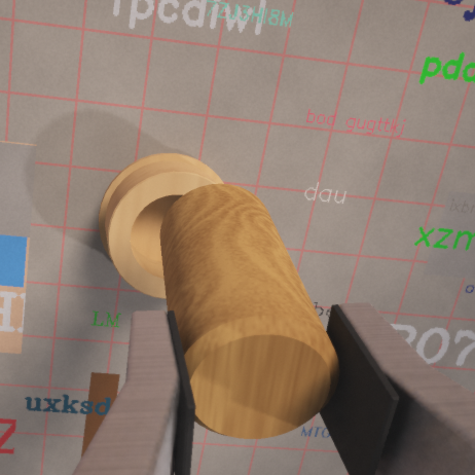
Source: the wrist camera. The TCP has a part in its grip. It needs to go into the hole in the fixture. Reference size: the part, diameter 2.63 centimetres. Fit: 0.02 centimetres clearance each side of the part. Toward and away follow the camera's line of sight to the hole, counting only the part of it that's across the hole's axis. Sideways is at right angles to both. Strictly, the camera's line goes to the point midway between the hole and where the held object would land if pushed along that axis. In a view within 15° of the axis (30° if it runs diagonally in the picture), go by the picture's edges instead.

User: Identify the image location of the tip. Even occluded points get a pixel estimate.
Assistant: (214, 231)
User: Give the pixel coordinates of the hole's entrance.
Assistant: (174, 238)
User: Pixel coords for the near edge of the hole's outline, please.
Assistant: (152, 201)
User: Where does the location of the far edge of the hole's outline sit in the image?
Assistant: (196, 272)
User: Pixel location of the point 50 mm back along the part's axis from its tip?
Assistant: (254, 374)
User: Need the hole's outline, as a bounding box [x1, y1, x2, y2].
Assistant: [130, 194, 218, 279]
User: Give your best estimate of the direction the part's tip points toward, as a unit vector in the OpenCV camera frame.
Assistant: [0.02, -0.50, 0.86]
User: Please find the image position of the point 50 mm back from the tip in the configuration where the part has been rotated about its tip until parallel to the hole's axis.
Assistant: (285, 326)
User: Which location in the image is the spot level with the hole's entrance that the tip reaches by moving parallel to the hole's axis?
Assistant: (189, 197)
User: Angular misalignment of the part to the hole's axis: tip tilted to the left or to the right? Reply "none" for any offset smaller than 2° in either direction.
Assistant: right
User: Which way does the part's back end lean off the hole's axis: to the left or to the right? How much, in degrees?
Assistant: left, 9°
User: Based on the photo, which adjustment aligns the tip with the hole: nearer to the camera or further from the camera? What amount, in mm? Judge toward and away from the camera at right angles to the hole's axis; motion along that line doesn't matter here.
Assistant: further, 8.5 mm
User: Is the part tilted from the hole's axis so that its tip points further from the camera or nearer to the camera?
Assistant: nearer
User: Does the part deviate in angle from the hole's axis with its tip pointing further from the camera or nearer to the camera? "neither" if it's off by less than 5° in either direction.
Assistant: nearer
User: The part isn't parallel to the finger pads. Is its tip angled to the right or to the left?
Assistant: right
